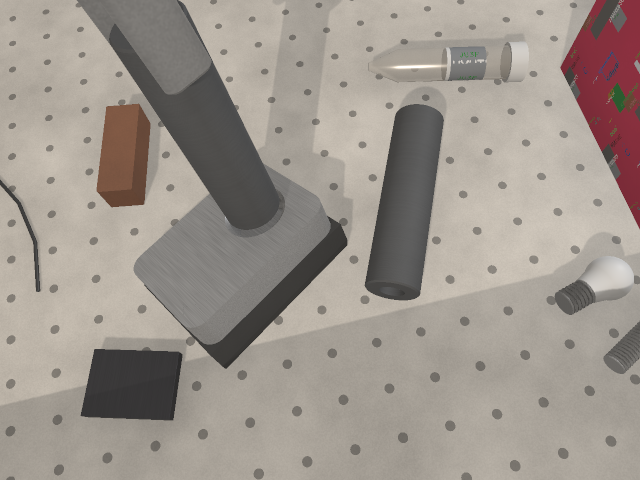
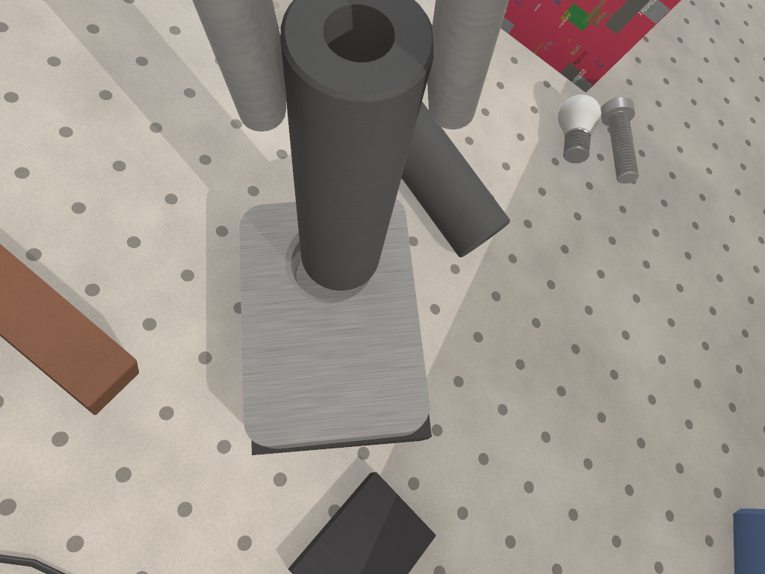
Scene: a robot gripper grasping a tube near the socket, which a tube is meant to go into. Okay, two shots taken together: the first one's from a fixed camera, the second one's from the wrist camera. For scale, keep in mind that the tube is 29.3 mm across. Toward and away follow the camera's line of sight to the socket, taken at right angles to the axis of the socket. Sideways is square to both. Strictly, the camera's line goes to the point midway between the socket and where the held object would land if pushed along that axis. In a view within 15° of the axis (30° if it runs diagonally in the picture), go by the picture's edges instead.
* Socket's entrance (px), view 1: [254, 210]
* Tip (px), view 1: [252, 206]
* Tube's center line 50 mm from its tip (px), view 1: [214, 140]
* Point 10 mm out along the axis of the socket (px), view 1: [247, 199]
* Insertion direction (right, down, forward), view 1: [0.28, 0.57, 0.77]
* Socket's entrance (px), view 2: [330, 260]
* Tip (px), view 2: [340, 253]
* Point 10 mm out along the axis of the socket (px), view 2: [328, 250]
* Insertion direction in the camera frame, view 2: [-0.01, 0.32, 0.95]
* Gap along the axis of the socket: 8.2 mm
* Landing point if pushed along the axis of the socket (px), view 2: [341, 261]
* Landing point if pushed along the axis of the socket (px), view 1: [258, 215]
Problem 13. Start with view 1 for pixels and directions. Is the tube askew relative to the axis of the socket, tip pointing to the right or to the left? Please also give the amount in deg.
Left, 1°
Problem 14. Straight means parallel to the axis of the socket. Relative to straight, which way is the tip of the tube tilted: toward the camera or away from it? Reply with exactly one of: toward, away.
away
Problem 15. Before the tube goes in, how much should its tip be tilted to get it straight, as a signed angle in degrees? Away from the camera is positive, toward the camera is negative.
-5°
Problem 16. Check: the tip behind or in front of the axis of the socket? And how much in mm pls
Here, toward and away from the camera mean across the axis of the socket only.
In front, 4.5 mm
